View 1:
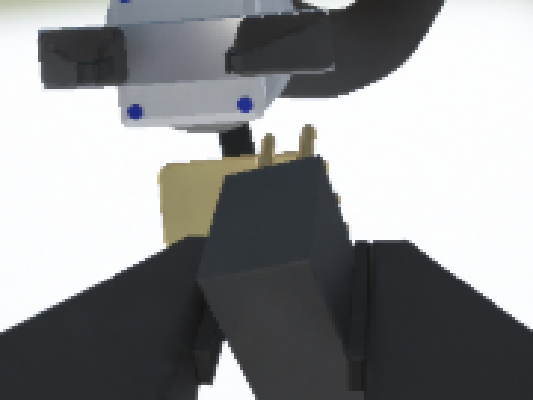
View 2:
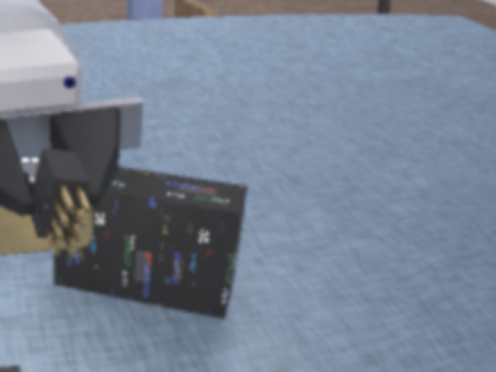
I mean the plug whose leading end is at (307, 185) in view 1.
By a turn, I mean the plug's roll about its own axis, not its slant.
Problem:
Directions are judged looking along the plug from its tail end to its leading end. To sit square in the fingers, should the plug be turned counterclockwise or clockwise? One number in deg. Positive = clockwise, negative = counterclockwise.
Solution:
15.1
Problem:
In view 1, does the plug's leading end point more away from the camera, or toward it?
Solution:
Away
